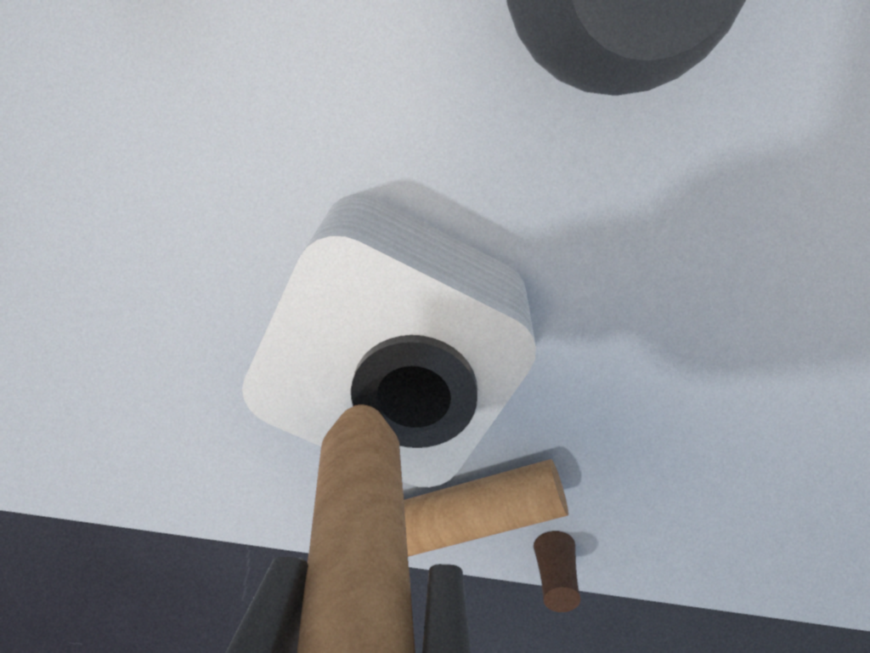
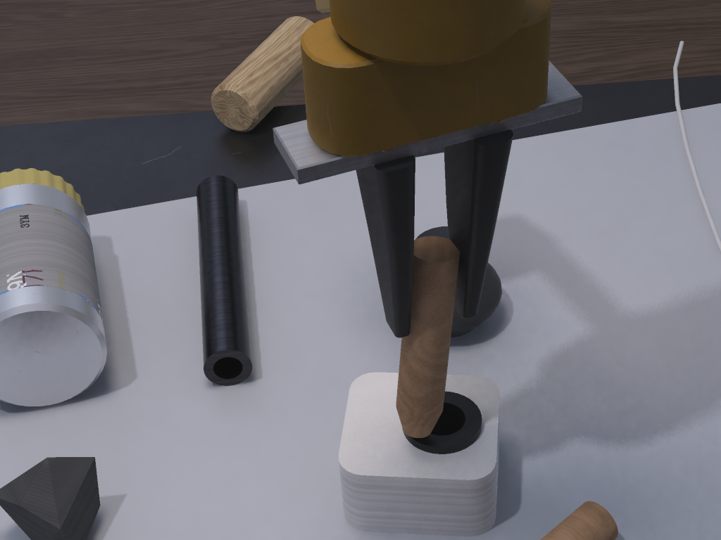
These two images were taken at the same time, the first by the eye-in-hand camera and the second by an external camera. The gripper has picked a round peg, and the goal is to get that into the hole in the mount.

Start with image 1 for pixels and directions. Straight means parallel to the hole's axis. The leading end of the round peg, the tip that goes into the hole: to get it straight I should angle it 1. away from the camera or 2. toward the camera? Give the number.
2

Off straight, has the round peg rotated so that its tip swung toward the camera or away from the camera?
Away from the camera

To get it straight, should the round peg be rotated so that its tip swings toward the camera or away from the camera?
Toward the camera

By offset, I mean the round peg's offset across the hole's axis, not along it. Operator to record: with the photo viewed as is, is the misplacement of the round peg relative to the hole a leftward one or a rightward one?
Leftward

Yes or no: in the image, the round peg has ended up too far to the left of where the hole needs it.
Yes

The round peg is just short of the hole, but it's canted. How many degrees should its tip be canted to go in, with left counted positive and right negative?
-7°

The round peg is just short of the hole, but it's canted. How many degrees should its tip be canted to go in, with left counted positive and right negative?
-7°

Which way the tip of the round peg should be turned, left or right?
It should be turned to the right.

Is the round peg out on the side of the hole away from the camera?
Yes

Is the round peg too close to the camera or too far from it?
Too far
